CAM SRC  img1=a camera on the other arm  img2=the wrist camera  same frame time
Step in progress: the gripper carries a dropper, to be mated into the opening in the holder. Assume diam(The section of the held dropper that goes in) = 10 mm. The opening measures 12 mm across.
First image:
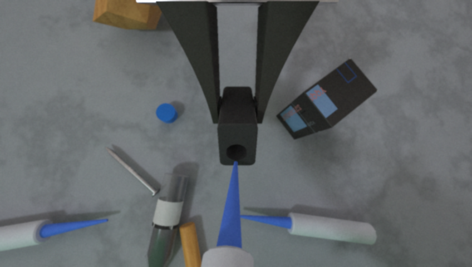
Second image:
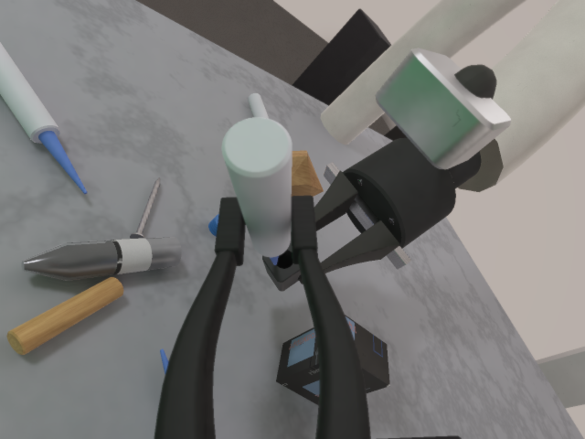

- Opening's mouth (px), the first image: (236, 152)
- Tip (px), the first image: (235, 162)
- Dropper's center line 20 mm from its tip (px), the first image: (233, 191)
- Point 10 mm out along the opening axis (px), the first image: (236, 165)
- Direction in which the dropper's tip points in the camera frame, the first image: [0.05, -0.57, 0.82]
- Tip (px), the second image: (275, 263)
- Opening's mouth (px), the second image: (284, 258)
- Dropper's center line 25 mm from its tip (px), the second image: (273, 252)
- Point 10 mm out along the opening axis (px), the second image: (284, 255)
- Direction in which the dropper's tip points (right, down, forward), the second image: [-0.01, 0.36, 0.93]
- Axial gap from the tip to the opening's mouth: 1.6 mm
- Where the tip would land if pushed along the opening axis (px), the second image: (275, 264)
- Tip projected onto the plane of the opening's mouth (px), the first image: (235, 160)
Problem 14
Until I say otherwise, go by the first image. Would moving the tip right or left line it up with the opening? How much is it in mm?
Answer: 0.3 mm right
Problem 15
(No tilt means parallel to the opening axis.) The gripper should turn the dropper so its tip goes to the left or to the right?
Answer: So the tip goes to the left.
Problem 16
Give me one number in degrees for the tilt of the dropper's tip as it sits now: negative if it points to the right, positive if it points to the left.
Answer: -3°
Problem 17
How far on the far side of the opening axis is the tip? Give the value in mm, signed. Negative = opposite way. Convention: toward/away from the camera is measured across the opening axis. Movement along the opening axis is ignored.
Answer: 6.2
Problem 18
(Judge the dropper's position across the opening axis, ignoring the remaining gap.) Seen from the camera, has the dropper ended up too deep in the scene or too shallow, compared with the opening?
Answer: Too deep
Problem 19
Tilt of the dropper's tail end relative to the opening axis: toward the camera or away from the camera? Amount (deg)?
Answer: 1° toward
